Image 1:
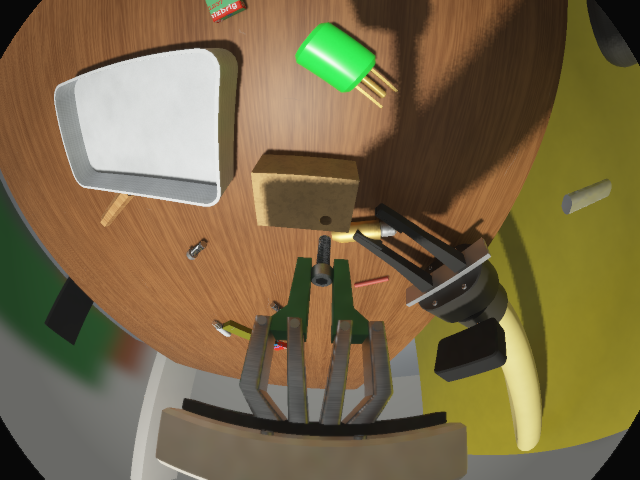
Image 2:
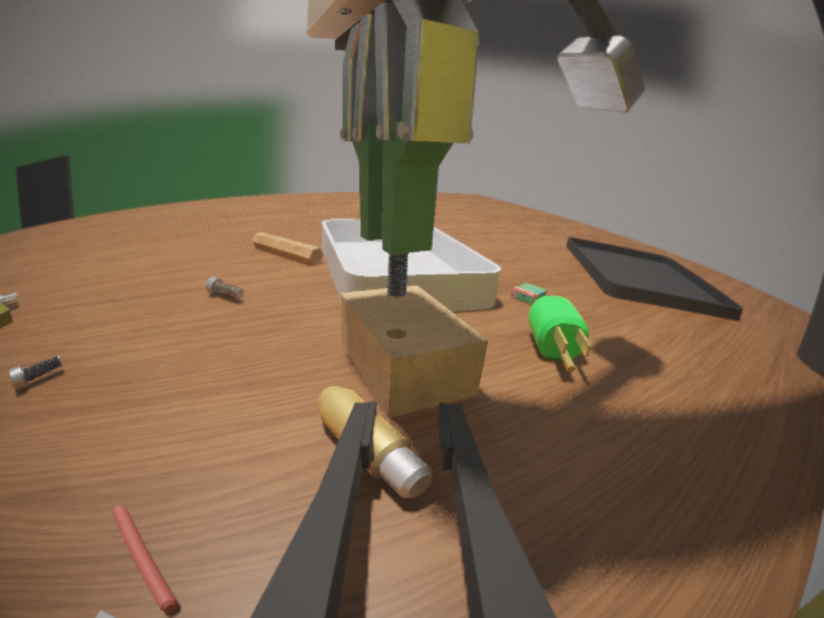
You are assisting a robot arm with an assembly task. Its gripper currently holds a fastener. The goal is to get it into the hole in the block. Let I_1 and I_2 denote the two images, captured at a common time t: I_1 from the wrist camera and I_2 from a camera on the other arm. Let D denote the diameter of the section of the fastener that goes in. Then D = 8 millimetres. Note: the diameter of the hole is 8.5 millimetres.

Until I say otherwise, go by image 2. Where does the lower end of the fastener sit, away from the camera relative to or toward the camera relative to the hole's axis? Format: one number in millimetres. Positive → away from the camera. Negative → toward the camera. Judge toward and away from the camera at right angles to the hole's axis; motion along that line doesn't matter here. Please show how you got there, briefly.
Image 2: tip at (396,294), hole at (396,333)
Image 1: tip at (324,239), hole at (325,220)
Let g be the gap along the axis, d the offset away from image 2's camera, and s the offset to the right in image 2
s ≈ -0.9 mm
In image 2 it looks 15.1 mm out along the axis: 0.89 g + 0.46 d = 15.1
In image 1 it looks -0.1 mm across the axis (right is positive): -0.88 d + 0.48 s = -0.1
Solving: g = 17.2 mm, d = -0.4 mm
Answer: -0.4
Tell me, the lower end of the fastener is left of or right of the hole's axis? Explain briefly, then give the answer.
Tip at (396,294), hole at (396,333)
Gap along the axis ≈ 17.2 mm
Pushed straight in, it lands at (394,333)
Its miss has a component of 2.1 px left
Scale that way ≈ 2.46 px/mm
Offset = 2.1 / 2.46 = 0.9 mm
Answer: Left
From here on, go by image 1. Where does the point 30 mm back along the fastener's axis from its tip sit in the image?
(321,278)
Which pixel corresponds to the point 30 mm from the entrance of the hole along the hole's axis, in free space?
(324,253)
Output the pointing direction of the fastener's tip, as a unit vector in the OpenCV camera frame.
[0.08, -0.71, 0.70]
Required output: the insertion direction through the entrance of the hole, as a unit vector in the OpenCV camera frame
[0.05, -0.70, 0.71]
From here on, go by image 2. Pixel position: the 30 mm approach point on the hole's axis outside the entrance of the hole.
(401,262)
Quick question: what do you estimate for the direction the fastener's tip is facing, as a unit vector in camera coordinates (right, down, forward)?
[-0.05, 0.92, 0.39]
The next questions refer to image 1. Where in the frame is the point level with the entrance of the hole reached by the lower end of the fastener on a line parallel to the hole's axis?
(325,221)
